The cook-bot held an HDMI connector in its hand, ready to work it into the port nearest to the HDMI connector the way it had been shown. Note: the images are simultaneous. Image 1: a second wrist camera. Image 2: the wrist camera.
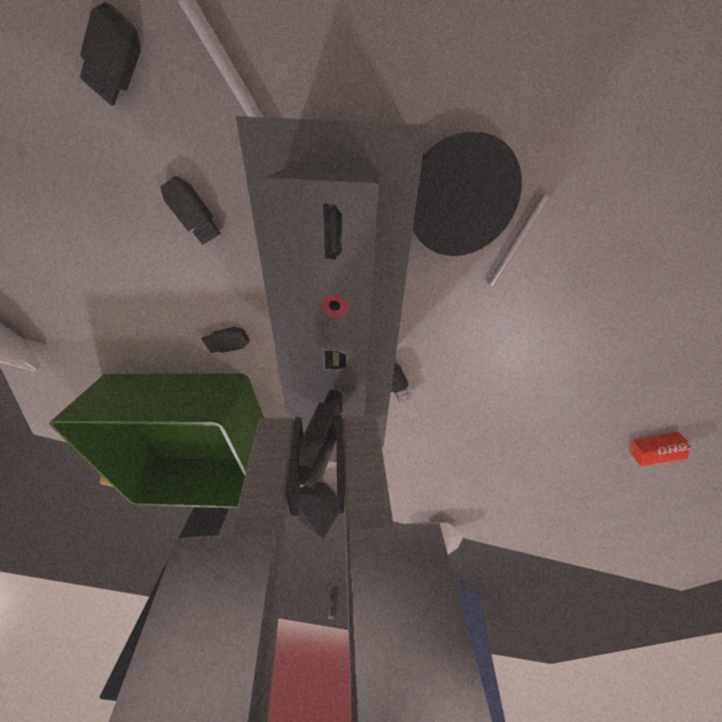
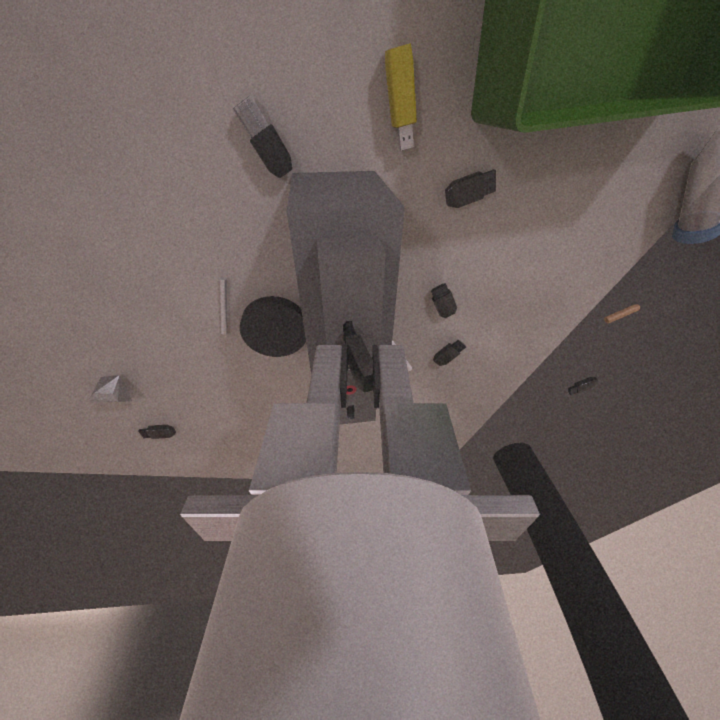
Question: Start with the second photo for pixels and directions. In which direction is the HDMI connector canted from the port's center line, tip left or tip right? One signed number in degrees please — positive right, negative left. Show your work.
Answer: Tip at (348, 337)
30 mm back along its center line: (365, 377)
If it were straight, that would be at (355, 377)
The difference has a component of 10.3 px right
At about 2.2 px/mm, that's 10.3 / 2.2 = 4.7 mm
Its rear end leans asin(4.7 / 30) = 9° that way, so its tip points left
Answer: -9
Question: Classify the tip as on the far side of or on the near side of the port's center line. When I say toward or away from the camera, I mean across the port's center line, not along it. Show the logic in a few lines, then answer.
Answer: The second photo: tip at (348, 337), port at (348, 332)
The first photo: tip at (335, 402), port at (336, 403)
Let g be the gap along the axis, d the offset away from the second photo's camera, and s the offset to the right in the second photo
s ≈ -0.1 mm
In the second photo it looks 2.5 mm out along the axis: 0.6 g + 0.8 d = 2.5
In the first photo it looks -0.1 mm out along the axis: 0.72 g - 0.67 d + 0.17 s = -0.1
Solving: g = 1.6 mm, d = 1.9 mm
Answer: far side
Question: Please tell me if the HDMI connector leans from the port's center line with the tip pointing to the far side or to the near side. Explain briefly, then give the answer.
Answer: If it were straight, the HDMI connector would be seen about 38° from end-on
It's seen about 41° from end-on
Its rear end leans 41 - 38 = 3° to the far side, so its tip points to the near side
Answer: near side
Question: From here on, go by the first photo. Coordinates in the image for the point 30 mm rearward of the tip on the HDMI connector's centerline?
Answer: (309, 465)
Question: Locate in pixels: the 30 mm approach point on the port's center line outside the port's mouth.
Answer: (325, 467)
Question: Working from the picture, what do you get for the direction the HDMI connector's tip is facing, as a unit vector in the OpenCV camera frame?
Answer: [0.22, -0.57, 0.79]
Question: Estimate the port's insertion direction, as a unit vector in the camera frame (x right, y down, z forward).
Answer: [0.06, -0.61, 0.79]
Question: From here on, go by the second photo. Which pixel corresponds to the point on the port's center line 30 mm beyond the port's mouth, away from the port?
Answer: (354, 372)
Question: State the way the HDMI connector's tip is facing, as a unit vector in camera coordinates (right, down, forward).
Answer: [-0.29, -0.66, 0.69]
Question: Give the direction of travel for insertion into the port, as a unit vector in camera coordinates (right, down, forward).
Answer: [-0.13, -0.67, 0.73]
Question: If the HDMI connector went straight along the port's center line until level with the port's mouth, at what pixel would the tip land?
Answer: (348, 335)
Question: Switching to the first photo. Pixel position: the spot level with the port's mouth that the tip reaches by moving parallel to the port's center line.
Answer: (336, 399)
